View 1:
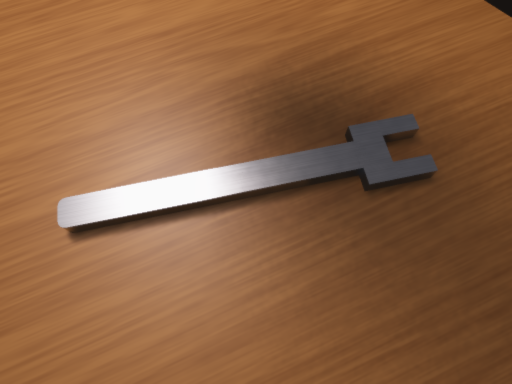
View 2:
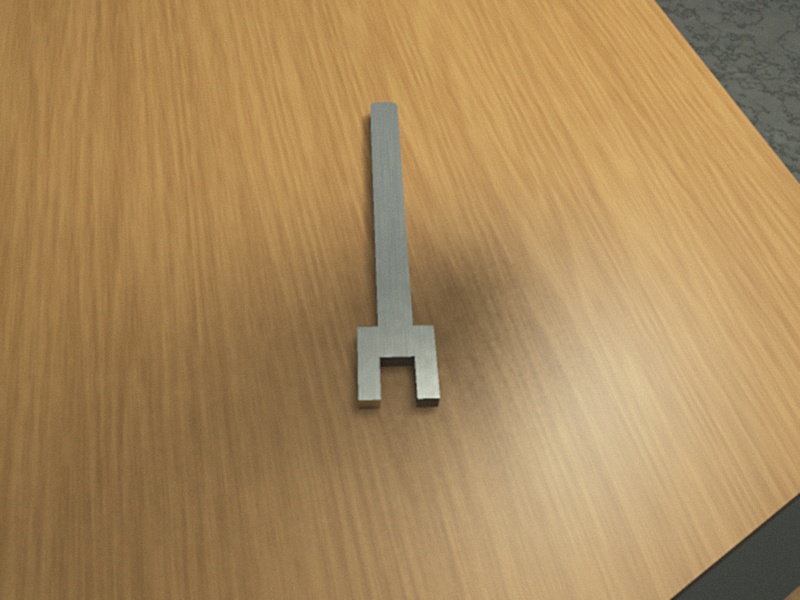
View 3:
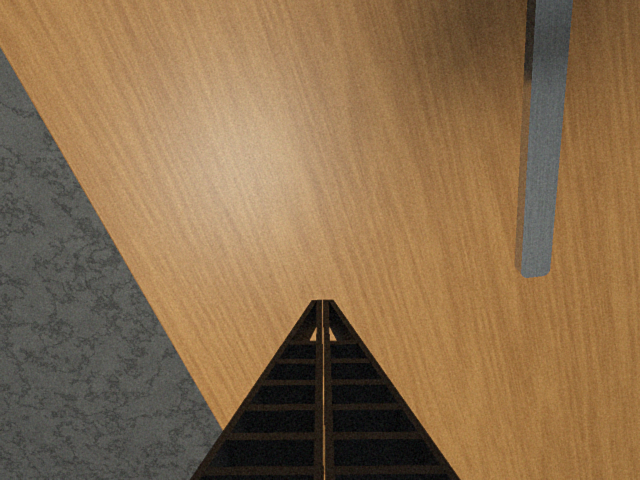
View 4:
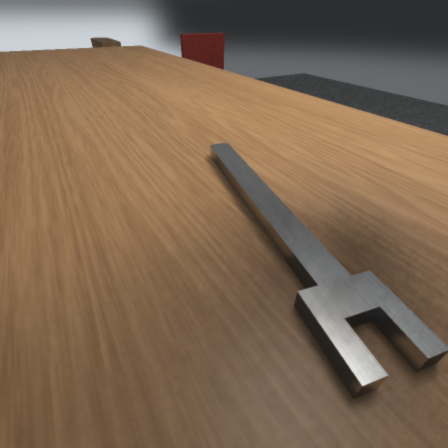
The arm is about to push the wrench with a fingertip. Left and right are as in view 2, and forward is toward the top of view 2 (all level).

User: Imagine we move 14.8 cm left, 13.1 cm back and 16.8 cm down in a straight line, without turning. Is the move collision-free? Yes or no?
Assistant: No
